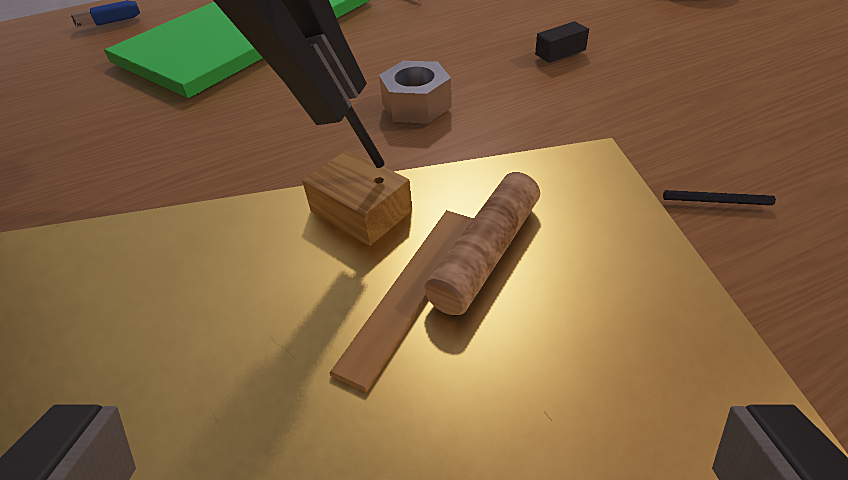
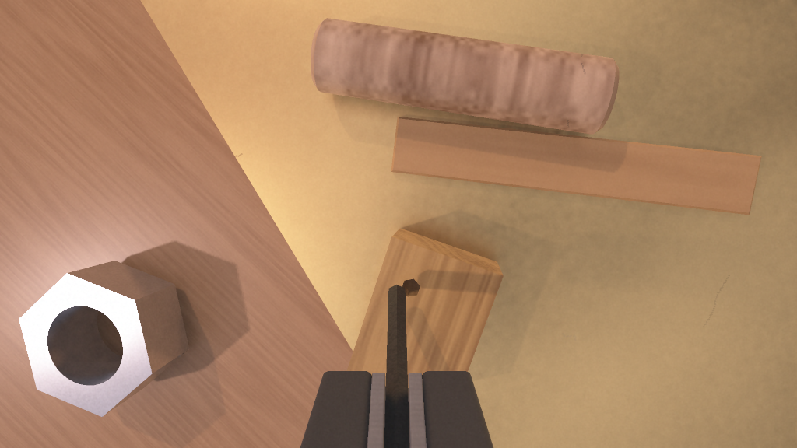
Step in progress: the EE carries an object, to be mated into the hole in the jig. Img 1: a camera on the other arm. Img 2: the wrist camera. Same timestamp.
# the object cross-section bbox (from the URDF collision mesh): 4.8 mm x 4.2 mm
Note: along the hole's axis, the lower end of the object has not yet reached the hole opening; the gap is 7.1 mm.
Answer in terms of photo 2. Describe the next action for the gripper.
Swing the object's back end 7° left and 19° up in the image, pivoting on its tip. Twist it 17° clockwise, as seen from its back end. Move the object 2.9 mm right and 0.6 mm down in the image. Then push it straight in.
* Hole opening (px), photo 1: (378, 180)
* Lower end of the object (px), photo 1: (380, 165)
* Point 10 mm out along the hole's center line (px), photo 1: (376, 163)
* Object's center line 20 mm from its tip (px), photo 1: (360, 131)
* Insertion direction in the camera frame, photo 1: [0.06, 0.70, 0.71]
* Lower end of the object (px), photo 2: (396, 291)
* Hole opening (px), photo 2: (410, 287)
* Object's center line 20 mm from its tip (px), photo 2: (396, 342)
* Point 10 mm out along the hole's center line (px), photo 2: (407, 297)
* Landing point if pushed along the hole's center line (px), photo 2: (400, 285)
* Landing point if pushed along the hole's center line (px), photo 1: (382, 177)
